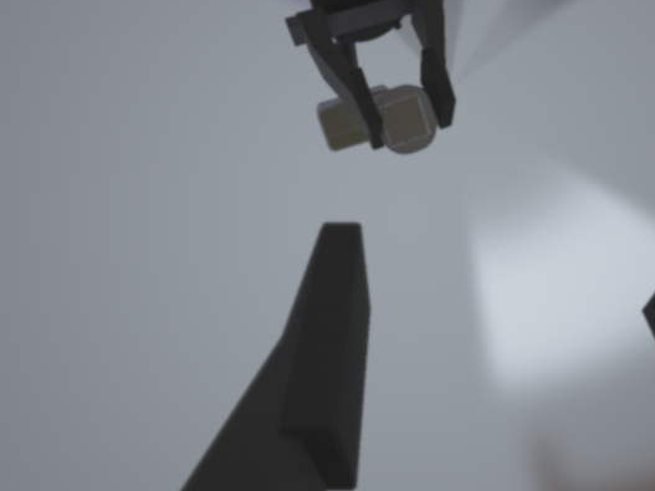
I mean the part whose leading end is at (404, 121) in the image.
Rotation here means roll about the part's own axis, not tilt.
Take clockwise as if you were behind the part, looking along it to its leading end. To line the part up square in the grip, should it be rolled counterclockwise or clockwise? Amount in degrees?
counterclockwise, 2°
